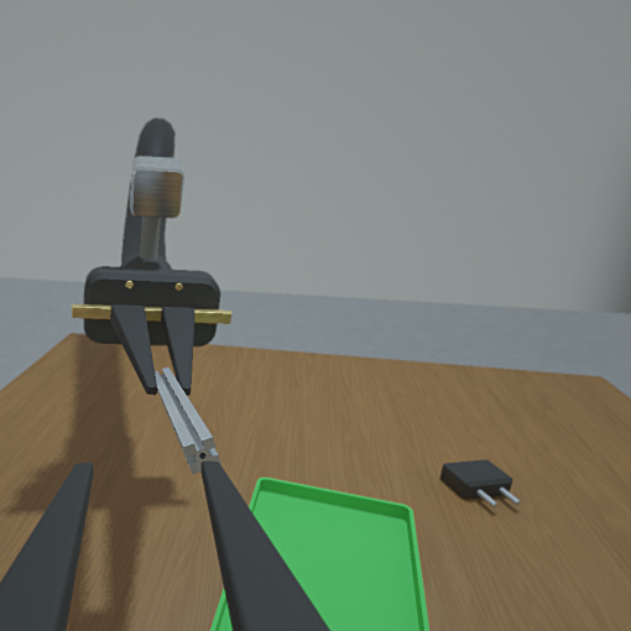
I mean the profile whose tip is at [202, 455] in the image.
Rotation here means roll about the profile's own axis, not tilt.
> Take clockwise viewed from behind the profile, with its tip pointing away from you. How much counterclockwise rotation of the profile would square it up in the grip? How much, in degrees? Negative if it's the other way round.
21
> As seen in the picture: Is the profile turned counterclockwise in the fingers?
yes
